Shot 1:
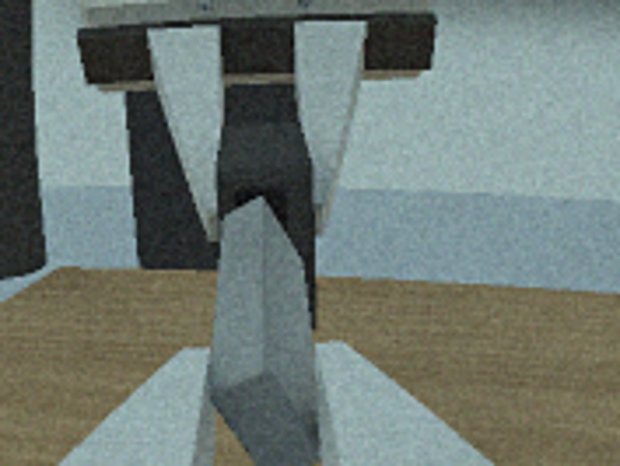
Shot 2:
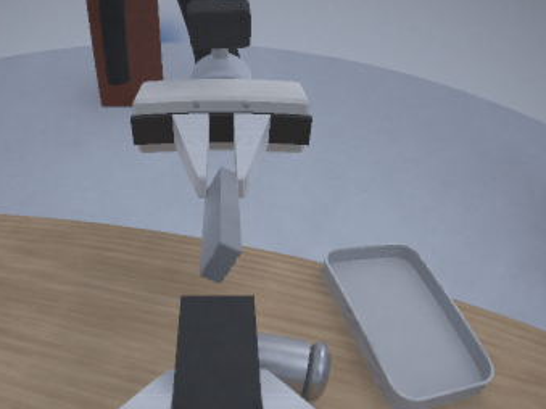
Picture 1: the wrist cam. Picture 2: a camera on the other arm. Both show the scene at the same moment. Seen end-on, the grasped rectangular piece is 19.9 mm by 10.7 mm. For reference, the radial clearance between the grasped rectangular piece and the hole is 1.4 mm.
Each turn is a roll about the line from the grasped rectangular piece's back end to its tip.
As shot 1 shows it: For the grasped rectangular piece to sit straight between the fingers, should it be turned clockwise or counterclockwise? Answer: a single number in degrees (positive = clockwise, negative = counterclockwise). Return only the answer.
28
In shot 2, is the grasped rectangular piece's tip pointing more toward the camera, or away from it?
Toward
